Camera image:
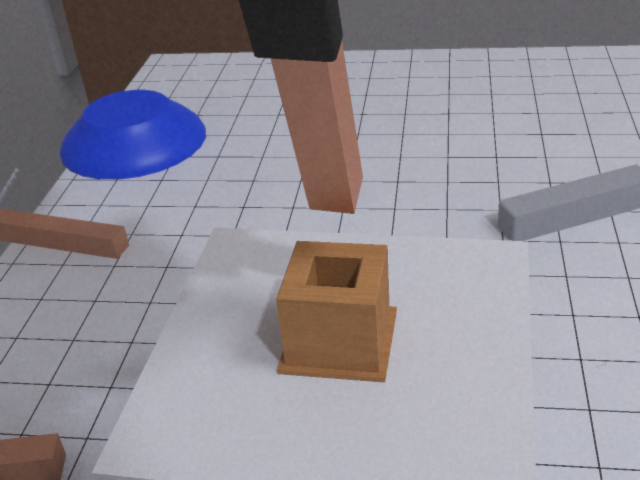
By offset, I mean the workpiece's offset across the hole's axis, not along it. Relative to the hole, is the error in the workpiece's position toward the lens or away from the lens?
Away from the lens
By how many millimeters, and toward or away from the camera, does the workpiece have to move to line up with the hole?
11 mm toward the camera.
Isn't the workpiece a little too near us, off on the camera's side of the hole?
No
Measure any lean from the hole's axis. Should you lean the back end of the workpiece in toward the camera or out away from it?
away
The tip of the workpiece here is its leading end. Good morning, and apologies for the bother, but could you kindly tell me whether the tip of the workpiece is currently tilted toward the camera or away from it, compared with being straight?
Away
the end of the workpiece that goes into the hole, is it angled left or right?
right
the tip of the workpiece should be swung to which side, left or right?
left
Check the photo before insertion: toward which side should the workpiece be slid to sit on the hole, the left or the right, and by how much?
The left, 2 mm
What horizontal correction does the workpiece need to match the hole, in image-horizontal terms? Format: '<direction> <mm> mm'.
left 2 mm
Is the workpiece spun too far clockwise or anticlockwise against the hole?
clockwise
